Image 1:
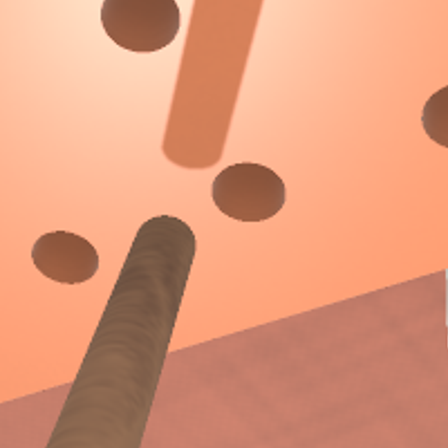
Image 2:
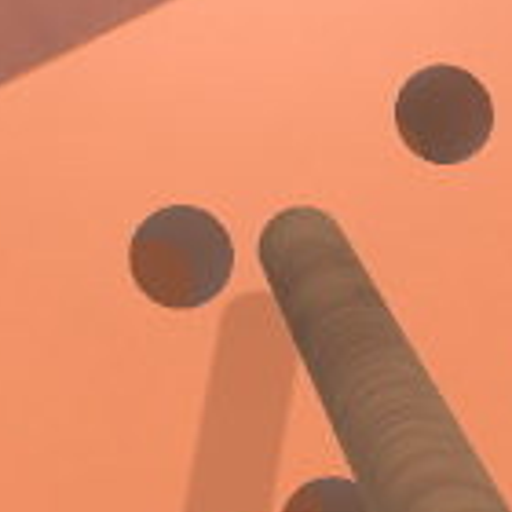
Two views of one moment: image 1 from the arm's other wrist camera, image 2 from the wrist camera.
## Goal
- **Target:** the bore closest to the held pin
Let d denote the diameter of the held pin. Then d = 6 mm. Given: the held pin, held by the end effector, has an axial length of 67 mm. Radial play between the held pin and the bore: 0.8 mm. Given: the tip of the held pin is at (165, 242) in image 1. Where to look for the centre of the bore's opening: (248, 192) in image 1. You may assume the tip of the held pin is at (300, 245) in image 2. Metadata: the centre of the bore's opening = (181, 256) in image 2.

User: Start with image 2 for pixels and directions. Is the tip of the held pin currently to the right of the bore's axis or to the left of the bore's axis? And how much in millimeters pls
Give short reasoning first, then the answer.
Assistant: Leading end at (300, 245), bore at (181, 256)
Gap along the axis ≈ 8.9 mm
Pushed straight in, it lands at (280, 257)
Its miss has a component of 99.2 px to the right
Scale that way ≈ 13.83 px/mm
Offset = 99.2 / 13.83 = 7.2 mm
So: right, 7.2 mm
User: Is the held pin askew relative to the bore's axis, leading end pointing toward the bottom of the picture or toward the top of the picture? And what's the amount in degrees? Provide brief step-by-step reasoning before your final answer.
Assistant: Leading end at (300, 245)
30 mm back along its center line: (374, 388)
If it were straight, that would be at (386, 195)
The difference has a component of 190.1 px toward the bottom of the picture
At about 18.05 px/mm, that's 190.1 / 18.05 = 10.5 mm
Its rear end leans asin(10.5 / 30) = 20° that way, so its leading end points toward the top of the picture
So: up, 20°
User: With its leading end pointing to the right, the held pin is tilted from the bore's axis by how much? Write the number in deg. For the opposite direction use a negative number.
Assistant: 1
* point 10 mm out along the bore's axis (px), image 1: (238, 256)
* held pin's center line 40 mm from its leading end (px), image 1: (101, 426)
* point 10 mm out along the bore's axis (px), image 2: (197, 243)
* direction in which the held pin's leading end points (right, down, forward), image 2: [-0.20, -0.22, 0.96]
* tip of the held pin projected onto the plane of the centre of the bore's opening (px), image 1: (177, 187)
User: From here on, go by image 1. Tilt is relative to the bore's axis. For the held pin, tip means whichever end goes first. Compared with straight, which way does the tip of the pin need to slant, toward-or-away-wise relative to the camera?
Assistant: Toward the camera
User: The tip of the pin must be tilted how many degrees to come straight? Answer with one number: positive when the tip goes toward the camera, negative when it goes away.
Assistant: +20°
